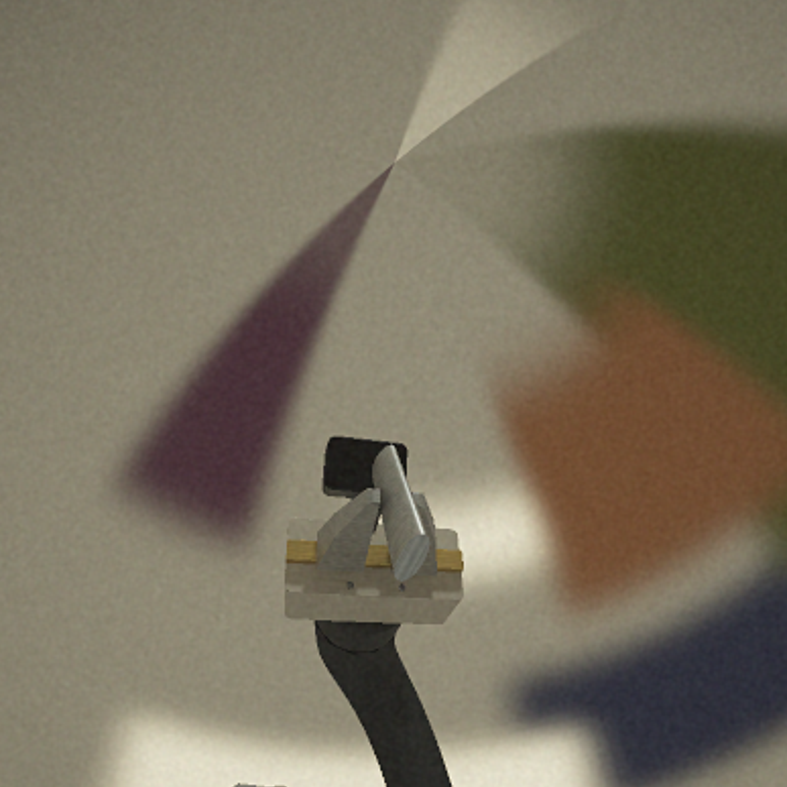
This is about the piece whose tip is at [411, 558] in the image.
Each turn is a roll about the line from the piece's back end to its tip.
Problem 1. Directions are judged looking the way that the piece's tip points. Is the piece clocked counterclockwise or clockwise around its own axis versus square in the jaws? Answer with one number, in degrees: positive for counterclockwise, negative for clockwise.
17.7
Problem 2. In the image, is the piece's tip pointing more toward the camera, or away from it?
toward
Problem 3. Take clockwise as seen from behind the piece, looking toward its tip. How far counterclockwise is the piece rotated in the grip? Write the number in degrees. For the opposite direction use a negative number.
17.7
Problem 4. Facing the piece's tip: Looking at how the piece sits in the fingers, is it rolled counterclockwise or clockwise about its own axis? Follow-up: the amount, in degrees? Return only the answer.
17.7 degrees clockwise
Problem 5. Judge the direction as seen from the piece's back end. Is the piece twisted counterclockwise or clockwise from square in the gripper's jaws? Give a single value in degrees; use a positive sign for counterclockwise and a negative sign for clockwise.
17.7
